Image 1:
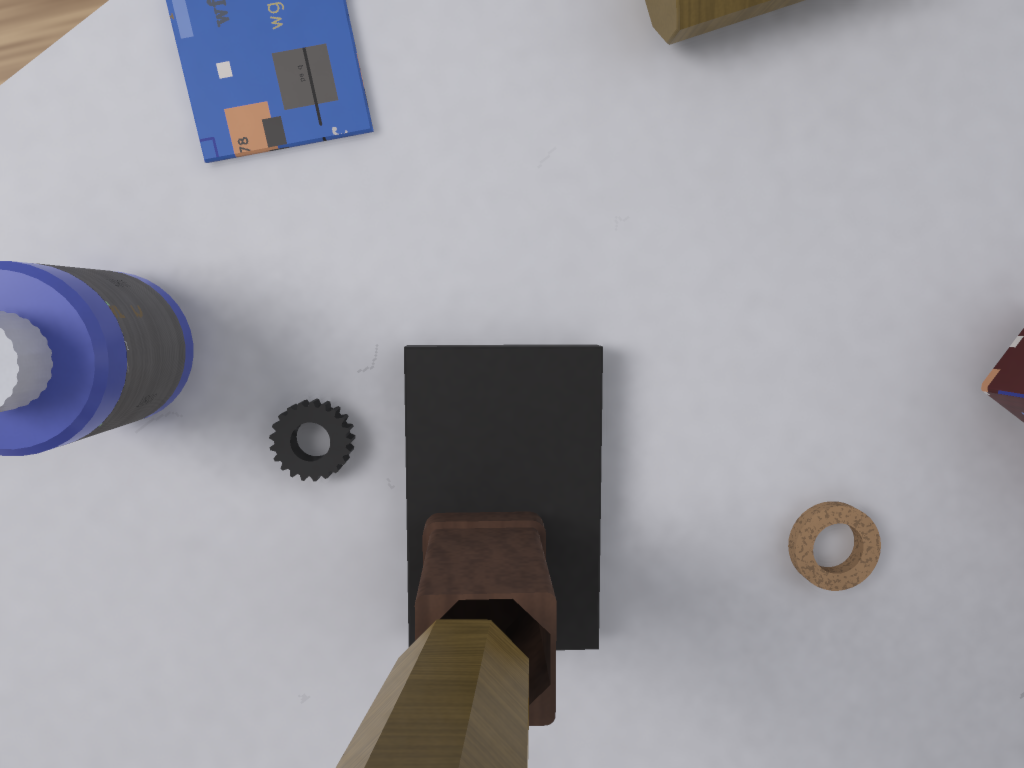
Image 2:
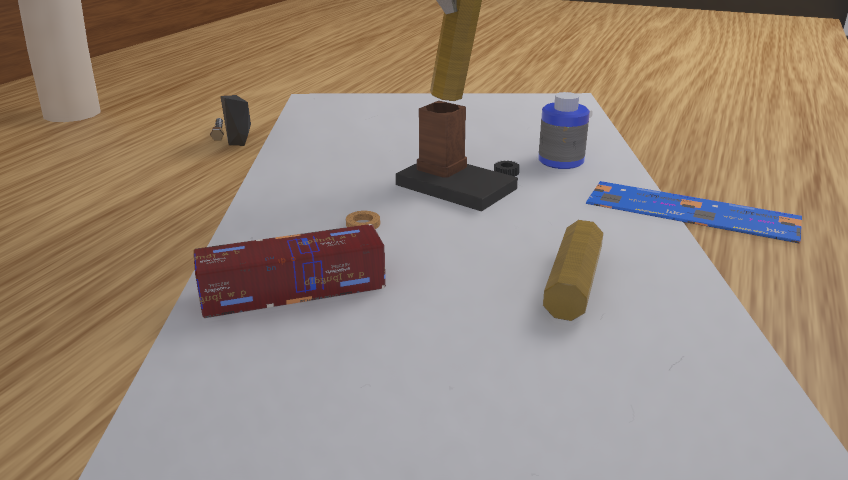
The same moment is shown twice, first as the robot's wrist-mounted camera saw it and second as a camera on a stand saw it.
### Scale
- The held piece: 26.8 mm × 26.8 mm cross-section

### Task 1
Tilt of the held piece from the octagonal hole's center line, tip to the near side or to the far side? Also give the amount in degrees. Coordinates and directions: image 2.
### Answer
far side, 2 degrees

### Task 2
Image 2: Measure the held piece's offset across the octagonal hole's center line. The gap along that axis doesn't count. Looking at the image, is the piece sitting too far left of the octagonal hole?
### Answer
No

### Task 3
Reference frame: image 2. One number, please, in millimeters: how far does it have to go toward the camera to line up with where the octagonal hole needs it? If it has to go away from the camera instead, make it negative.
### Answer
+4 mm

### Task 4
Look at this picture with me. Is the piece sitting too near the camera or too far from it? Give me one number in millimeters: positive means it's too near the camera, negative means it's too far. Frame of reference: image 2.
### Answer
-4 mm

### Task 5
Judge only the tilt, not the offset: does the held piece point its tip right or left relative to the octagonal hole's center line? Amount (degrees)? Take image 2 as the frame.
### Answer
left, 10 degrees

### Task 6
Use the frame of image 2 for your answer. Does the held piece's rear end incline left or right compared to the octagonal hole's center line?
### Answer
right
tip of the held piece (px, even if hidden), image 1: (463, 684)
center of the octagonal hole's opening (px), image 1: (486, 661)
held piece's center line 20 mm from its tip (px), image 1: (452, 725)
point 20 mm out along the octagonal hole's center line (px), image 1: (487, 712)
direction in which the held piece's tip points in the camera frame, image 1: [0.02, 0.05, 1.00]
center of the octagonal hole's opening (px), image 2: (442, 107)
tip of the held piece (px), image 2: (445, 95)
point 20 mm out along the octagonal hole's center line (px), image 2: (442, 85)
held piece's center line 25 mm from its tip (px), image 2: (451, 67)
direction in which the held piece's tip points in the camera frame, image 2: [-0.17, 0.85, 0.49]
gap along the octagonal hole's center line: 10 mm
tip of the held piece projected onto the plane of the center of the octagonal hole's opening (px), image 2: (445, 106)
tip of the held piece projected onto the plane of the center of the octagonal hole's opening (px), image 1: (464, 661)

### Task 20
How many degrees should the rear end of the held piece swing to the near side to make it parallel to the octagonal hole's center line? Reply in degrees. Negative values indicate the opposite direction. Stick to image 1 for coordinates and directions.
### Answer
-9
